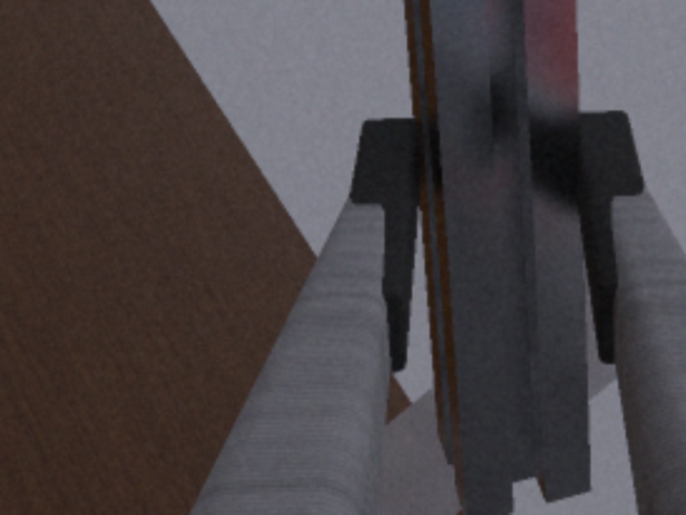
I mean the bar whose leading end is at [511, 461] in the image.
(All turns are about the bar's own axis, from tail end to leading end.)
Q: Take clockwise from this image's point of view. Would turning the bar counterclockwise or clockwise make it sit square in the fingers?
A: clockwise
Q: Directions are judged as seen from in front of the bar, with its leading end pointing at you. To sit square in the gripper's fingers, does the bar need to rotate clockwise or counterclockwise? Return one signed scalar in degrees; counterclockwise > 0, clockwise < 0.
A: +15
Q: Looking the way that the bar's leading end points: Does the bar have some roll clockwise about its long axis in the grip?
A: no
